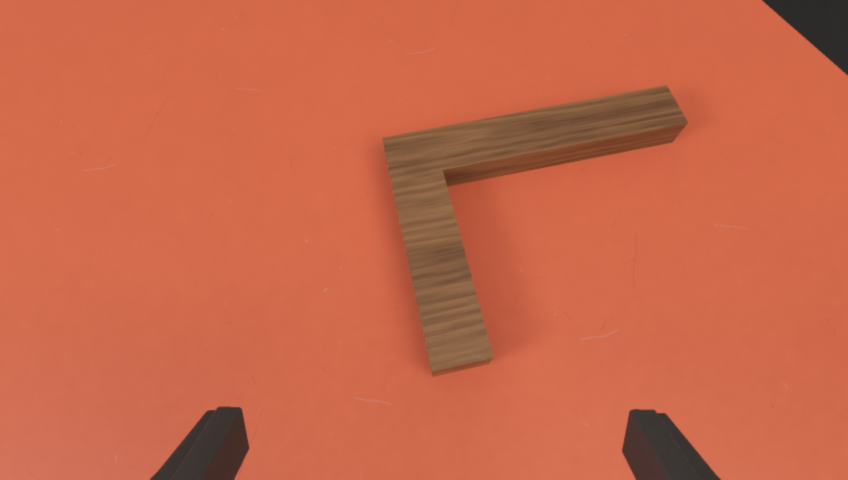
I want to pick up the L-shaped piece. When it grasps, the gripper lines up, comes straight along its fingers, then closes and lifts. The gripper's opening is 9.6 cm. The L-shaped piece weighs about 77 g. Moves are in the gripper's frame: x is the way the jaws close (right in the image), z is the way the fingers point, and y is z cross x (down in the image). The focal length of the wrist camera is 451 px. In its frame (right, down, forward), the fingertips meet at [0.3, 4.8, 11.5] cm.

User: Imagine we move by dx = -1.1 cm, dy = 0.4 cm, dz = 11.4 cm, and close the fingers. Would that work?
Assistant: Yes

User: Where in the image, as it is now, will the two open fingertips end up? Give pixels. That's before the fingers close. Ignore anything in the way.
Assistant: [314, 262] and [508, 262]
